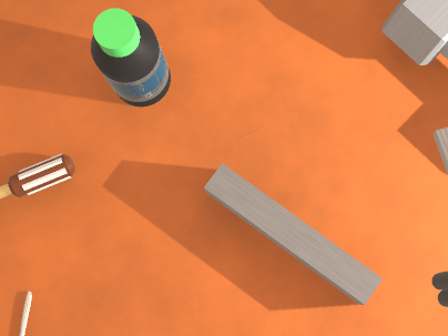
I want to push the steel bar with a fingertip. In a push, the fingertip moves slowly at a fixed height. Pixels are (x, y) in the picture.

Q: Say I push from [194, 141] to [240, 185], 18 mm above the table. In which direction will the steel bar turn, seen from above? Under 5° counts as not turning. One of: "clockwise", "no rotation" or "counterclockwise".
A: no rotation
